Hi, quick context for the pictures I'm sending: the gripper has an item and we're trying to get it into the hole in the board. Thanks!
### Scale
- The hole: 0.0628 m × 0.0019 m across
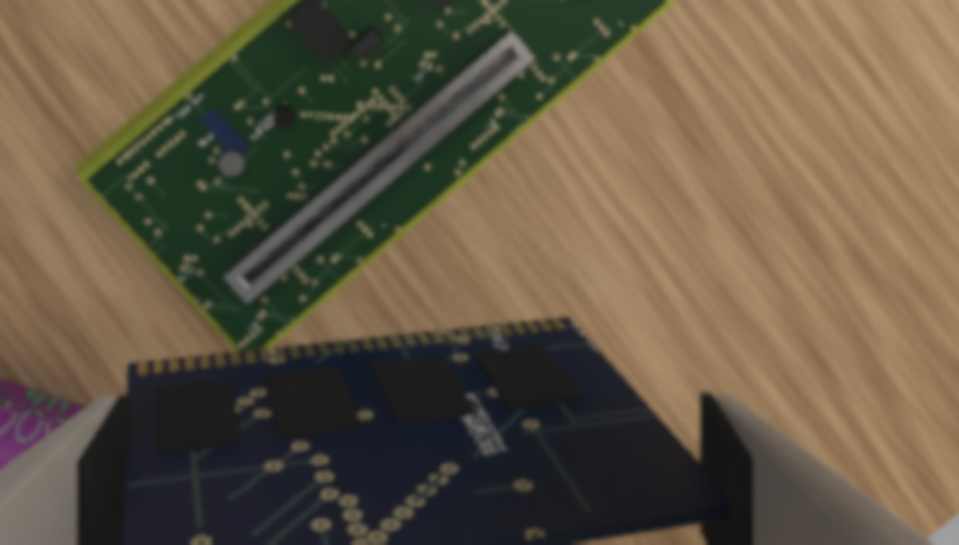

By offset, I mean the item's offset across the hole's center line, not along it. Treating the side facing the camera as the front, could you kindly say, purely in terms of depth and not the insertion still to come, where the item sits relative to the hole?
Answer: Behind it
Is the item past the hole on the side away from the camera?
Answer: Yes
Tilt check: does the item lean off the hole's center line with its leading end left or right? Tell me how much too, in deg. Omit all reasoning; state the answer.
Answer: left, 10 degrees
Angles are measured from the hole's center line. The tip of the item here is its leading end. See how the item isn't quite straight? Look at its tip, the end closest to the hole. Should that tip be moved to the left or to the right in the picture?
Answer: Right
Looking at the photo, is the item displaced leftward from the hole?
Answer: Yes
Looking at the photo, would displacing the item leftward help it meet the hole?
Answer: No
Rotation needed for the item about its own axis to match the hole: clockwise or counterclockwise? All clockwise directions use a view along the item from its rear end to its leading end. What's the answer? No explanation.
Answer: counterclockwise
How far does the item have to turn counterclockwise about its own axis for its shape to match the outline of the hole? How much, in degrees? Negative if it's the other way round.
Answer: 40
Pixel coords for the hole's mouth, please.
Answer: (380, 167)
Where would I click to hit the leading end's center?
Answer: (358, 343)
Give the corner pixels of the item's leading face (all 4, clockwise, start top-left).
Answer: (135, 361), (561, 316), (561, 327), (135, 372)
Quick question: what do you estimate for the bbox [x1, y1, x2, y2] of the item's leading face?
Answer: [135, 316, 561, 372]
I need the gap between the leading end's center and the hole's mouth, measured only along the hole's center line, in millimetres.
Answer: 44.6 mm
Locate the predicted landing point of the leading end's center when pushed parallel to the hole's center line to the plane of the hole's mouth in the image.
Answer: (357, 236)
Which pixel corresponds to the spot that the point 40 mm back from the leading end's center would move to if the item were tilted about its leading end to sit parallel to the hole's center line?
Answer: (360, 506)
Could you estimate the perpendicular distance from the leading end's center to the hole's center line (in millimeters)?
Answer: 13.1 mm
